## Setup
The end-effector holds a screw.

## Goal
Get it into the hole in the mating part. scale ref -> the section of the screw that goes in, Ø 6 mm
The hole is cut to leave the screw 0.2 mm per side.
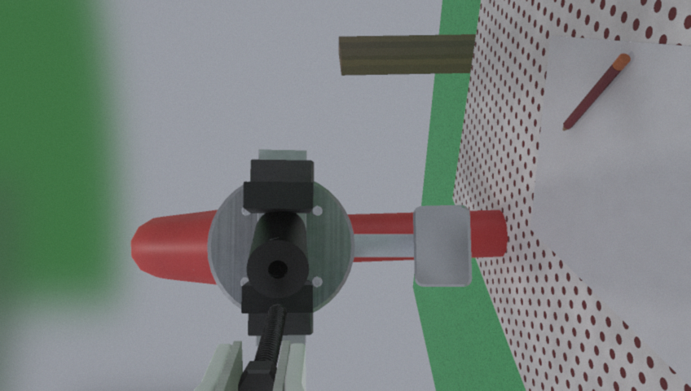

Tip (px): (277, 312)
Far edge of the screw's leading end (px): (277, 321)
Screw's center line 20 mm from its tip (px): (270, 343)
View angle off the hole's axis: 22°
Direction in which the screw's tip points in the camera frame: [-0.02, -0.20, 0.98]
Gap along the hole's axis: 10 mm
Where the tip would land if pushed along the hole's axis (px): (278, 299)
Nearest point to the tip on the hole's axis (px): (277, 281)
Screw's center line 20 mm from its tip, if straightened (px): (275, 345)
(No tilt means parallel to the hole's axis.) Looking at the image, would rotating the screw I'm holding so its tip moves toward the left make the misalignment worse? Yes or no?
No
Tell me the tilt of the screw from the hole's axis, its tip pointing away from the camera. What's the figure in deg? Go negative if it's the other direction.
+2
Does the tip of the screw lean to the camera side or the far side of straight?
It leans to the far side, by 2°.
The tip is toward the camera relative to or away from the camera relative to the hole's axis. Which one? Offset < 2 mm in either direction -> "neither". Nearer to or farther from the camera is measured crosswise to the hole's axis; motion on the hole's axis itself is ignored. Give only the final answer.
Away
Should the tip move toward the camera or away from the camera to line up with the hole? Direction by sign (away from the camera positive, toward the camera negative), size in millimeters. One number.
-10
